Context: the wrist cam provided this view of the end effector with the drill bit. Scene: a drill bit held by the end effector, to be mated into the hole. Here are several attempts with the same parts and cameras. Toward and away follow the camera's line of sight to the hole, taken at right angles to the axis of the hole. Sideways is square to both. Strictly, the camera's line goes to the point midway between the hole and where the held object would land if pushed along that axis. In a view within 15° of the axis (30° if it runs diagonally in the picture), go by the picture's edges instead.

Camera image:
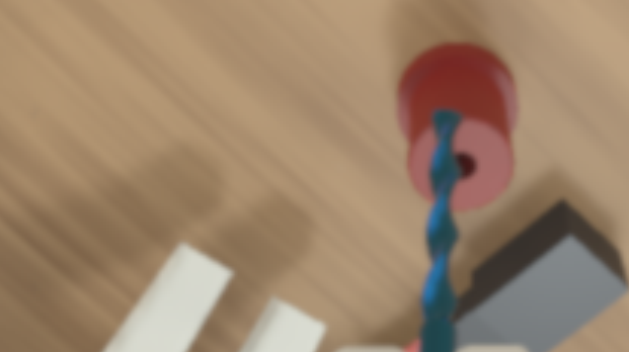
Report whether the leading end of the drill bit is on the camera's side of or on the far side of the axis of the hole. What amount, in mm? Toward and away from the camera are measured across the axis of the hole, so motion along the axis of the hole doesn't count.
9.0 mm to the camera's side
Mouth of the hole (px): (461, 166)

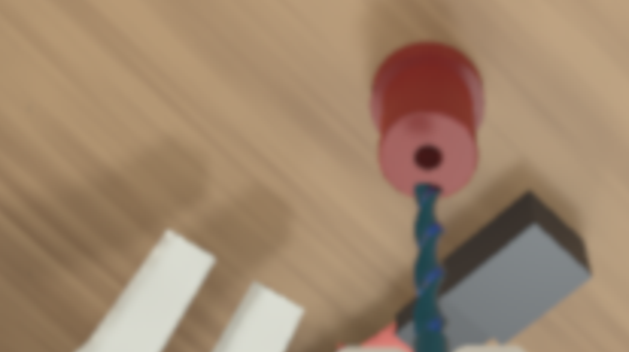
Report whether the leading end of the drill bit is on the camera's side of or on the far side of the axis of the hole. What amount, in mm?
0.0 mm
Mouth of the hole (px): (428, 157)

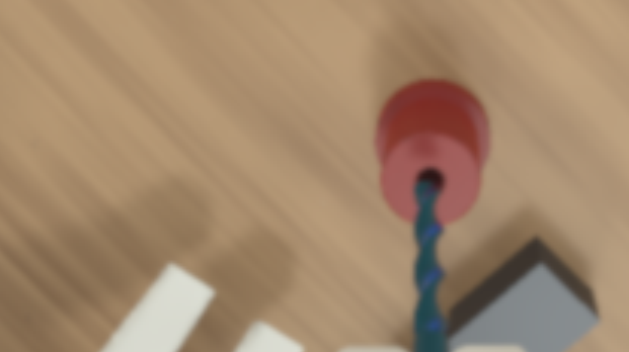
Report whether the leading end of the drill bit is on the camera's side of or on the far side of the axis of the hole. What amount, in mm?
1.4 mm to the camera's side
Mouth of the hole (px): (430, 181)

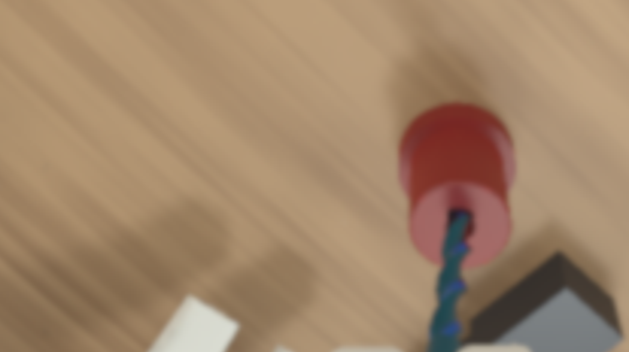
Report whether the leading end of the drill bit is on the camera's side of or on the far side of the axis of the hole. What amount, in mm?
2.7 mm to the camera's side
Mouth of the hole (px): (460, 227)

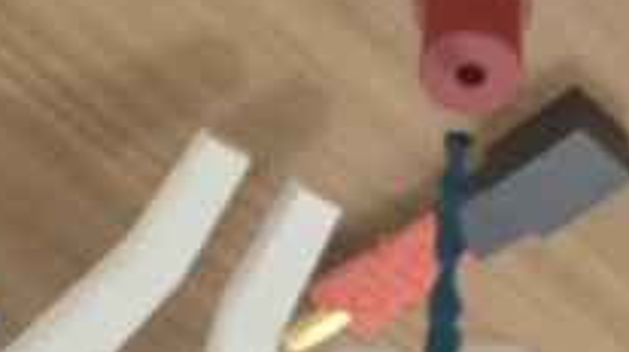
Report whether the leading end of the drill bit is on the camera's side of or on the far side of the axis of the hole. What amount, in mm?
3.8 mm to the far side
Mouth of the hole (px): (471, 75)

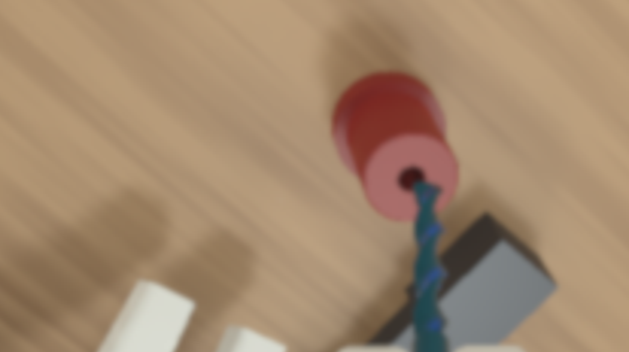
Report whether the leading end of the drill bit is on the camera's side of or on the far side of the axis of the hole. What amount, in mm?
3.6 mm to the camera's side
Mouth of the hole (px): (411, 179)

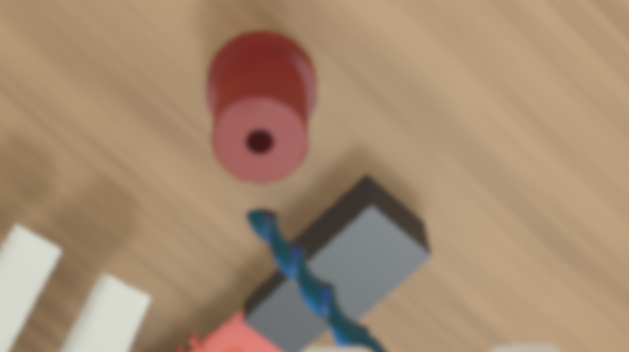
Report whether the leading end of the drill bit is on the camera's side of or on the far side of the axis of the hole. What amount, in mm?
2.6 mm to the far side
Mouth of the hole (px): (259, 141)

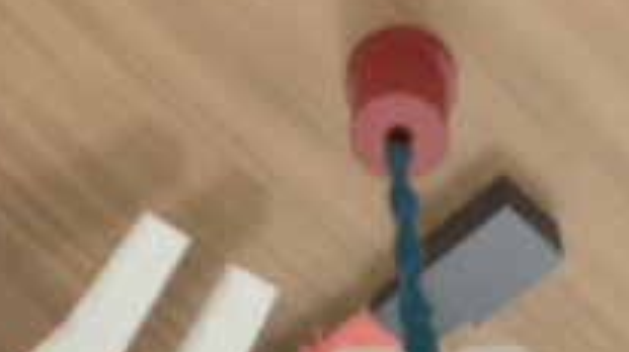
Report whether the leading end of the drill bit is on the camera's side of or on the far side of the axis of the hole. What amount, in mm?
5.0 mm to the camera's side
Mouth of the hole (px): (398, 138)
